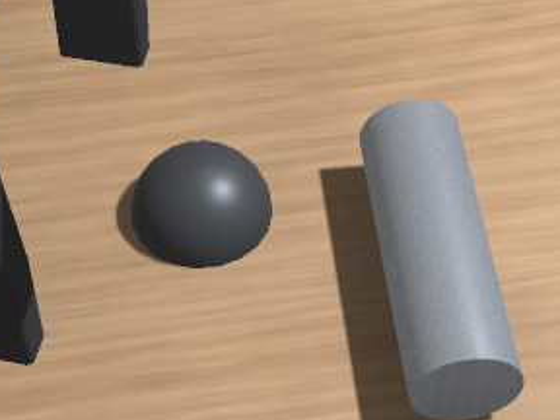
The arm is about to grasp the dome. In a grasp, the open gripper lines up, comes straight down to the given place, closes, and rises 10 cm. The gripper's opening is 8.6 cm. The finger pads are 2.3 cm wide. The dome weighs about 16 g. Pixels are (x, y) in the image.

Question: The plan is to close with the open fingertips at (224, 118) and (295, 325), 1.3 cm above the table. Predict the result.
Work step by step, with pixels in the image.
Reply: Way in: clear.
The fingers overlap it by 1.0 cm from their tips.
They meet a corner or a slope.
That's too steep for friction to hold.
Answer: It slips out of the fingers as they lift.
